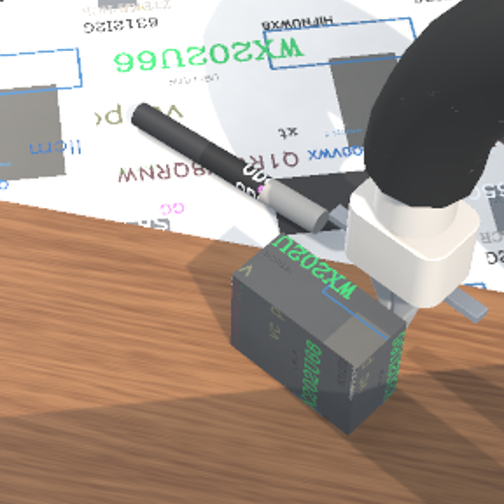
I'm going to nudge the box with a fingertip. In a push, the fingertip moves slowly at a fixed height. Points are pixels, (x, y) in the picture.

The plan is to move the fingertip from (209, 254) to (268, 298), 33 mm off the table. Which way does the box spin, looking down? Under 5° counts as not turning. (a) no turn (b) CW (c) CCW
a
